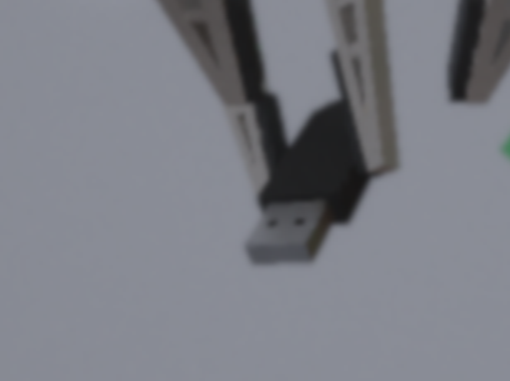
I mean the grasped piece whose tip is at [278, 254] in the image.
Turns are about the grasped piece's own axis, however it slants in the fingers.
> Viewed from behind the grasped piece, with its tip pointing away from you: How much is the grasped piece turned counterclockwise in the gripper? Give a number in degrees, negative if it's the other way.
18
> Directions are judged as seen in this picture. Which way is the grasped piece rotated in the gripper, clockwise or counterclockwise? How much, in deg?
Clockwise, 18 deg
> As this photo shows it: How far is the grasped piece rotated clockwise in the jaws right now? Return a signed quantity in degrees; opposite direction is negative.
18
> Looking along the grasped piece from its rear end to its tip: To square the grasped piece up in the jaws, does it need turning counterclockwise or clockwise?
Clockwise
